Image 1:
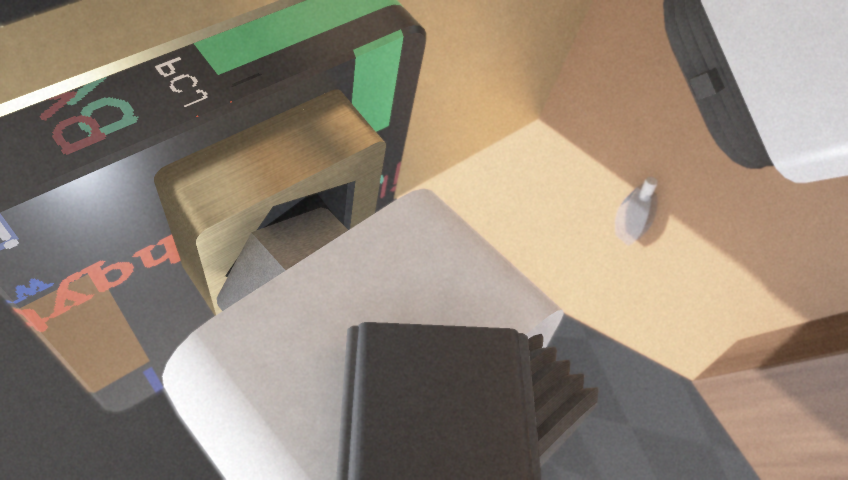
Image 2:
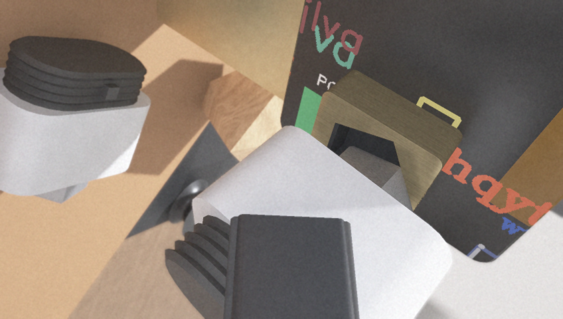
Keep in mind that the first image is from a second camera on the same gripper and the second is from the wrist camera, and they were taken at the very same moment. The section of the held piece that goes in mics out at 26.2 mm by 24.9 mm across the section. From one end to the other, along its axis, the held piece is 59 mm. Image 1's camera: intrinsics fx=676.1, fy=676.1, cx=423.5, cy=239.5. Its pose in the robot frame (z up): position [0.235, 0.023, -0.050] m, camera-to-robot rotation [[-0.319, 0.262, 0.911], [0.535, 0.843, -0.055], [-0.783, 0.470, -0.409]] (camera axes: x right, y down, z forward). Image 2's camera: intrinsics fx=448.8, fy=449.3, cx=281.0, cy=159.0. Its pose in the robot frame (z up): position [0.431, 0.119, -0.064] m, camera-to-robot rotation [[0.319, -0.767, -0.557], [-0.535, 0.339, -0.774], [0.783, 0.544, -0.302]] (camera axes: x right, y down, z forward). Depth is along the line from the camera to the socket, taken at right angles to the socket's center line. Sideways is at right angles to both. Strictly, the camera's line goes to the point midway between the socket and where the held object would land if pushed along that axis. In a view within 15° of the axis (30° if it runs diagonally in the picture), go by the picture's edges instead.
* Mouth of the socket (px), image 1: (298, 236)
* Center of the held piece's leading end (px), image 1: (277, 259)
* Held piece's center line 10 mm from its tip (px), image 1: (309, 295)
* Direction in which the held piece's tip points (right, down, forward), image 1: [-0.67, -0.64, 0.37]
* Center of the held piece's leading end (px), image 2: (375, 182)
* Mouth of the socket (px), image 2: (362, 166)
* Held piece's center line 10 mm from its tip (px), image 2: (355, 203)
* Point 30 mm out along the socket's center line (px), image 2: (305, 229)
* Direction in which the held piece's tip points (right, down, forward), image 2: [0.67, -0.57, 0.48]
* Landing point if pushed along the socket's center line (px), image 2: (379, 178)
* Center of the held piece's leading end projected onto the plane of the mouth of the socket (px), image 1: (270, 250)
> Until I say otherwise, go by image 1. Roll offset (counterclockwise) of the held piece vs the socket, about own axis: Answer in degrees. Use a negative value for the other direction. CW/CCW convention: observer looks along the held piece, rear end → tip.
-1
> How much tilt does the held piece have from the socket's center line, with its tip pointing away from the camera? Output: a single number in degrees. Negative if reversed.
5
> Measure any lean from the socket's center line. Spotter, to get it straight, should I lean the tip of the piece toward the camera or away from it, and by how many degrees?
Toward the camera, 5°
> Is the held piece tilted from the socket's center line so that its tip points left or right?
Left
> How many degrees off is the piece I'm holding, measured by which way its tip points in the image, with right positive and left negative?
-5°
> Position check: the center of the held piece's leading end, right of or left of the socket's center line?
Left
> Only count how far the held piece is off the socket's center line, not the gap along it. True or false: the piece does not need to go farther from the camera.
False
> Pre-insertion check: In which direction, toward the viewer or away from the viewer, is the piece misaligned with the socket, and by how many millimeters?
Toward the viewer, 1.9 mm
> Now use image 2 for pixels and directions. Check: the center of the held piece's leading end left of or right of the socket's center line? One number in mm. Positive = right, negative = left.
6.0
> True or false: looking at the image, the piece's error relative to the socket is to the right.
True
